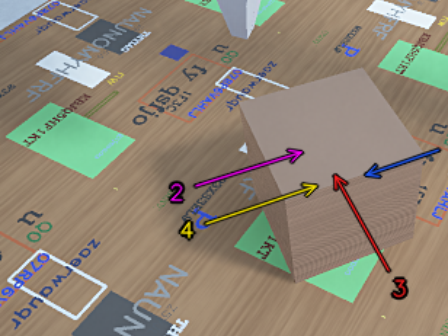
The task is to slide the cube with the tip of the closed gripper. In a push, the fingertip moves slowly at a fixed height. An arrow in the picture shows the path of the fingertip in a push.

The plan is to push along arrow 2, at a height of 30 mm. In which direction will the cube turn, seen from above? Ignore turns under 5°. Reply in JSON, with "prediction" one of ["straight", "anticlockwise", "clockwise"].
{"prediction": "clockwise"}
